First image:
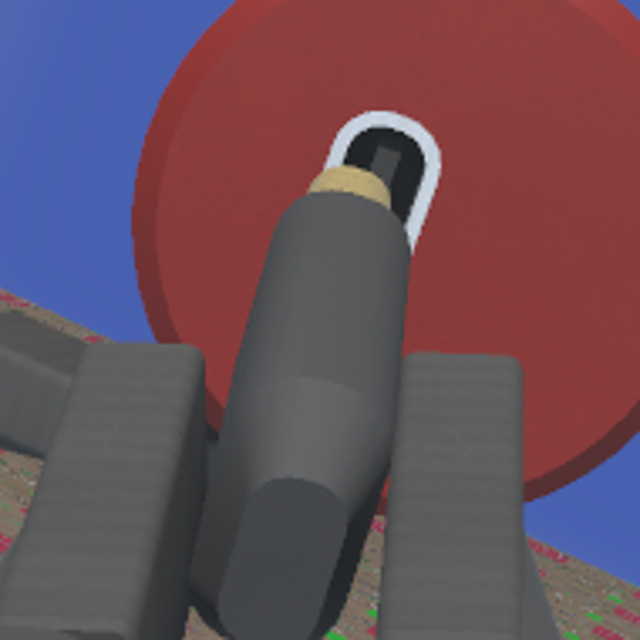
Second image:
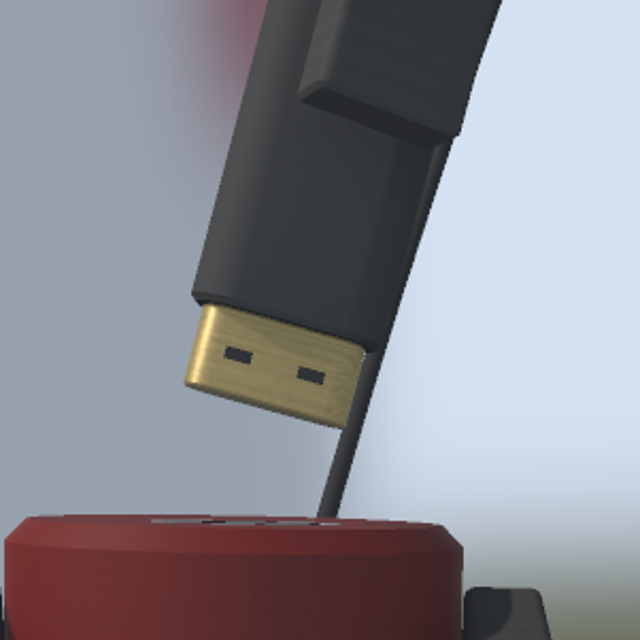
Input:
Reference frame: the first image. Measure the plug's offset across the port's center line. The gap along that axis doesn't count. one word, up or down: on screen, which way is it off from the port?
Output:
down

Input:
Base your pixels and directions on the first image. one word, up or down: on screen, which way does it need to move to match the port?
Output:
up

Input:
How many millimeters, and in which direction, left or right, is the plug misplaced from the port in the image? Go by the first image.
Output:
2 mm, left

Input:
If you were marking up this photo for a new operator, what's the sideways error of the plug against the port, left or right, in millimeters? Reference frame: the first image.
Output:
Left, 2 mm

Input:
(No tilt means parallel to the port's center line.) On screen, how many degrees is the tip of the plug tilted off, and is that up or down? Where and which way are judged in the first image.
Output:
14°, up

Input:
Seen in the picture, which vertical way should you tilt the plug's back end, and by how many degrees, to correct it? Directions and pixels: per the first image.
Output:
Up, 14°

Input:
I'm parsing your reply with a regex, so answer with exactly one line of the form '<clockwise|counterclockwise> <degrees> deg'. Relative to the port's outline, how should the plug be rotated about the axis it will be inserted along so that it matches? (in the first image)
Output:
clockwise 3 deg

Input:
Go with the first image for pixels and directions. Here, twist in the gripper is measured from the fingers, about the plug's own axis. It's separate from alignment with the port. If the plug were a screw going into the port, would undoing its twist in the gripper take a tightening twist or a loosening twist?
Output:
It would take a loosening twist of 15 degrees.

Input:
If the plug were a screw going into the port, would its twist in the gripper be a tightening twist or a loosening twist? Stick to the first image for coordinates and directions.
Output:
It would be a tightening twist of 15 degrees.
